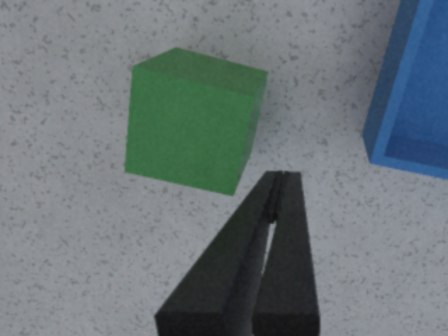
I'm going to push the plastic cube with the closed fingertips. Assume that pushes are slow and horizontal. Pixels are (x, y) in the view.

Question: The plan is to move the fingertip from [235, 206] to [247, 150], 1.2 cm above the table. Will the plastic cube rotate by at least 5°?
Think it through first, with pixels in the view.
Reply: In the view, it goes mostly up.
The center of mass is at [202, 117]. Projected to the push's height, it's at [207, 112].
The push's line passes right of the center of mass.
Pushing up, right of the center of mass, turns it counterclockwise.
Answer: Yes
